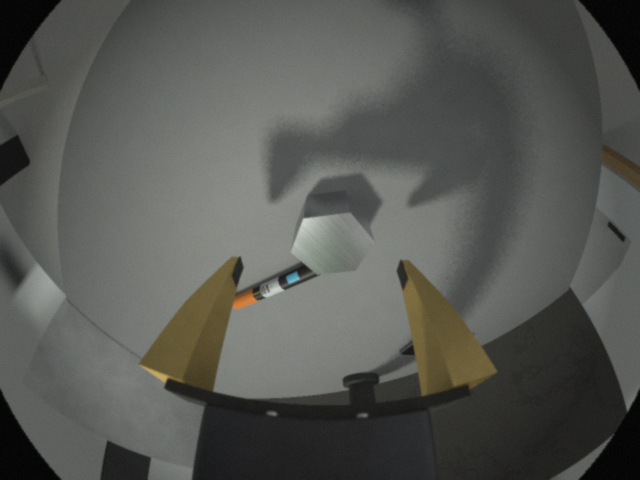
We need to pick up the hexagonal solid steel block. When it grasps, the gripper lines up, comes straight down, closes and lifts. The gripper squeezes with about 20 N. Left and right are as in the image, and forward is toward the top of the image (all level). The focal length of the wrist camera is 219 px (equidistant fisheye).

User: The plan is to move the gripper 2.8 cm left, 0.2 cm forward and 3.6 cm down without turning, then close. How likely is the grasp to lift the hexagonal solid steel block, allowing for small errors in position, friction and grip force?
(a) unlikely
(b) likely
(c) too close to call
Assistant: a
